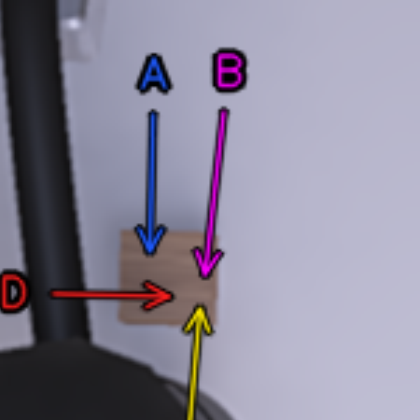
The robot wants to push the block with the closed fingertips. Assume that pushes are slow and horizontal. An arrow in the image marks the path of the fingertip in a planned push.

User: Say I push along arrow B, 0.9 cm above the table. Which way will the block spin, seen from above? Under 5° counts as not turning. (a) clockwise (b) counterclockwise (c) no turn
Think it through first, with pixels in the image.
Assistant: The push goes from (223, 111) to (205, 274).
In the image, it goes mostly down.
The center of mass is at (169, 278).
The push's line passes right of the center of mass.
Pushing down, right of the center of mass, turns it clockwise.
Answer: a
